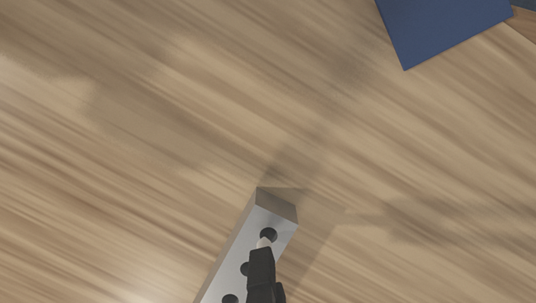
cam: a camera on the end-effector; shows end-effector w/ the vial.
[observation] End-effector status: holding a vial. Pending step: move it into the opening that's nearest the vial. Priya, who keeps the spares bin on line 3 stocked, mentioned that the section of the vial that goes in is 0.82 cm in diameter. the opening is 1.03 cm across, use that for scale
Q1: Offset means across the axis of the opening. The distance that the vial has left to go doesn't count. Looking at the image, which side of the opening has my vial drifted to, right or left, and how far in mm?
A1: Left, 2.3 mm
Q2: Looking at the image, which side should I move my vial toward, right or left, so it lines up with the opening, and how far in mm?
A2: Right, 2.3 mm
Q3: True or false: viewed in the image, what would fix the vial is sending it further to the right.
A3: True
